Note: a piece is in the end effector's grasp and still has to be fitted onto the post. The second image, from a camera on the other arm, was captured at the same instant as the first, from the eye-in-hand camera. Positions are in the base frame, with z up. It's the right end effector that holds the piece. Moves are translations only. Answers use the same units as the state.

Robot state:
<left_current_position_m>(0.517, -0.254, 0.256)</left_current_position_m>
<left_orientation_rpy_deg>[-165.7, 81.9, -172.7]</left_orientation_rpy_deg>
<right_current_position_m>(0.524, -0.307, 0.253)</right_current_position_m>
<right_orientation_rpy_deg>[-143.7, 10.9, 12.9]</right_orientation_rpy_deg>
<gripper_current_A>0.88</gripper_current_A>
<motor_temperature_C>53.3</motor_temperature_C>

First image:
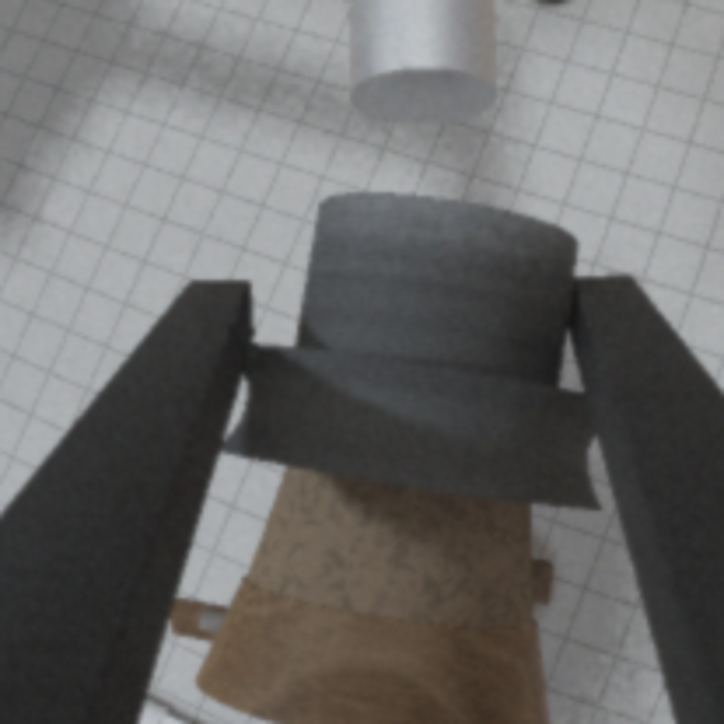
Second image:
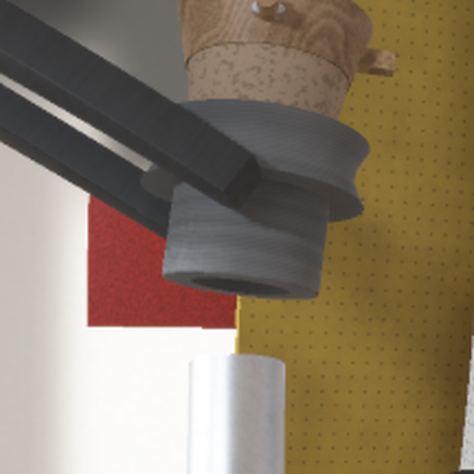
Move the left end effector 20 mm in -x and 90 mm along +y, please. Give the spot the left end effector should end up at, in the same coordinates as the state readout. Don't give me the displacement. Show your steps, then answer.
Now at (0.517, -0.254, 0.256)
Move by (-0.020, 0.090, 0.000)
x: 0.517 - 0.020 = 0.497
y: -0.254 + 0.090 = -0.164
z: 0.256 + 0.000 = 0.256
=> (0.497, -0.164, 0.256)
